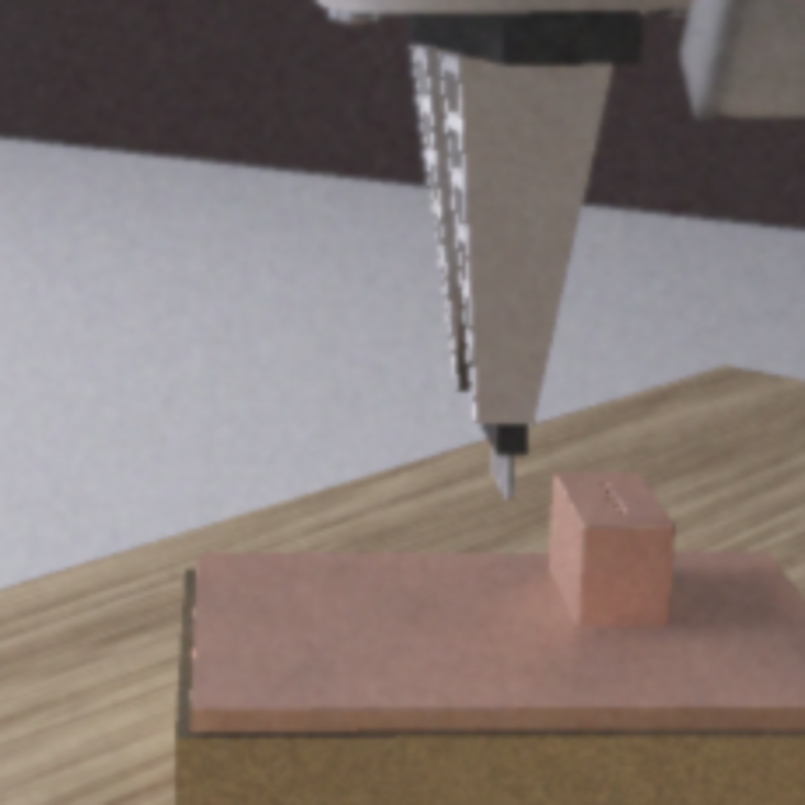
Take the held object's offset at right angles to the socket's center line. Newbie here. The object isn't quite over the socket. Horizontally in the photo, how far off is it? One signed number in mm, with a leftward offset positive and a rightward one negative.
+16.8 mm
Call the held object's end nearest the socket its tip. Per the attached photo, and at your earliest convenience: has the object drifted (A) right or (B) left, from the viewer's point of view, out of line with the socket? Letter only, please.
B
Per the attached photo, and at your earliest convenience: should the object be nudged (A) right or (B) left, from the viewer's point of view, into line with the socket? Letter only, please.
A
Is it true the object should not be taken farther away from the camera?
No
